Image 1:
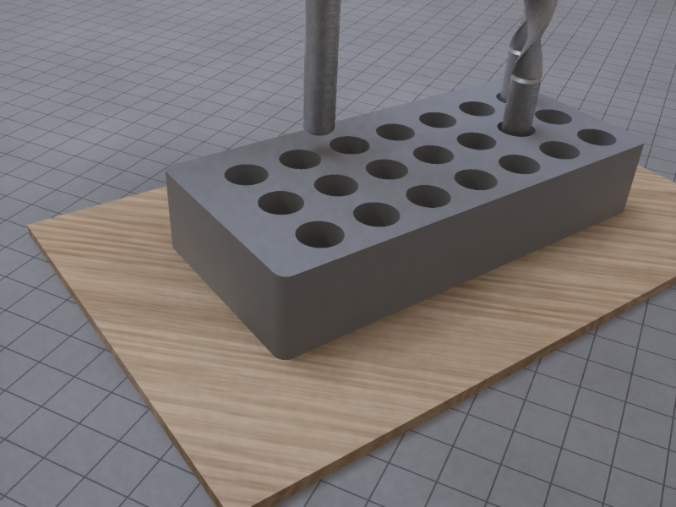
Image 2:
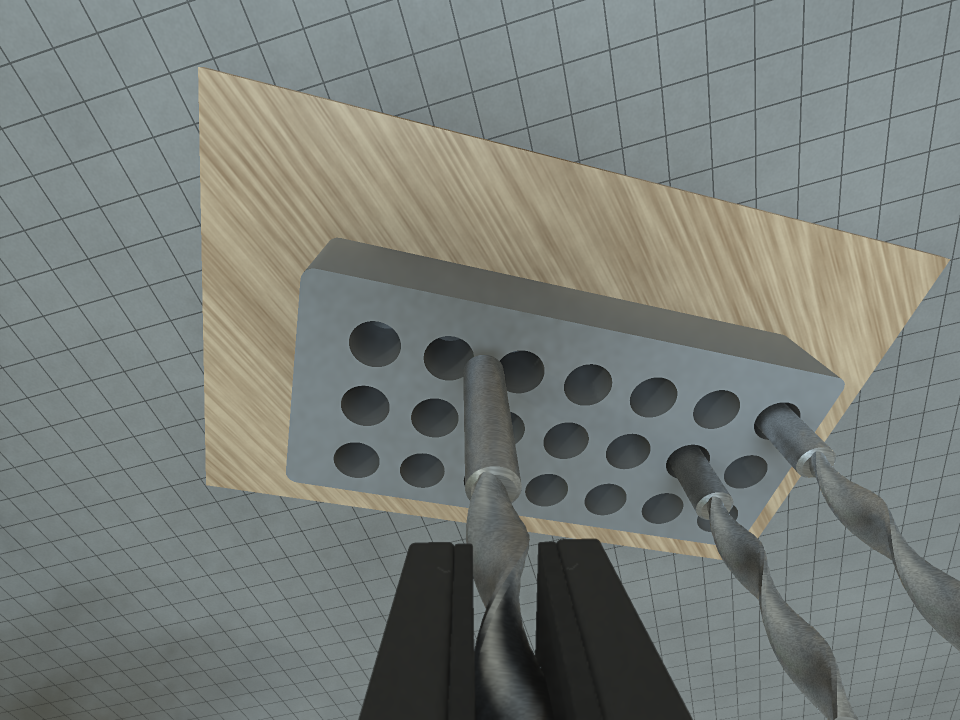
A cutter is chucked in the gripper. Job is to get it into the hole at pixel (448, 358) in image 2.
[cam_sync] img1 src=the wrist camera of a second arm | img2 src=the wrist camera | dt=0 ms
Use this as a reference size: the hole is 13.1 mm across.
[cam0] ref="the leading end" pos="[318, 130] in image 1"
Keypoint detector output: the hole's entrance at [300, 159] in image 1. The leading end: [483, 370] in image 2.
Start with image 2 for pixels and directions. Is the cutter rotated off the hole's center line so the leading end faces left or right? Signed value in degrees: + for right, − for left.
0
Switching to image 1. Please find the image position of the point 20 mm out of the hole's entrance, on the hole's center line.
[301, 98]
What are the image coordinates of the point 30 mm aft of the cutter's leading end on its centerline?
[322, 35]
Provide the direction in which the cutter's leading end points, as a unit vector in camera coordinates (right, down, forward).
[-0.05, 0.82, 0.56]
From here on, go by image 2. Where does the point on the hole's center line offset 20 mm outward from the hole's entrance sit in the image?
[447, 401]
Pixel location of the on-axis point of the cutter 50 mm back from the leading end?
[496, 524]
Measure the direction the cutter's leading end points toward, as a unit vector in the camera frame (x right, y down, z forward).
[-0.04, -0.48, 0.88]
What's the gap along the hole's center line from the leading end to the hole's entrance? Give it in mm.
7 mm
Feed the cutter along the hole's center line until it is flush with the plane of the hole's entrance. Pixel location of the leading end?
[482, 357]
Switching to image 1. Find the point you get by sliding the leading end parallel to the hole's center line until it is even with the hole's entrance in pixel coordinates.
[318, 150]
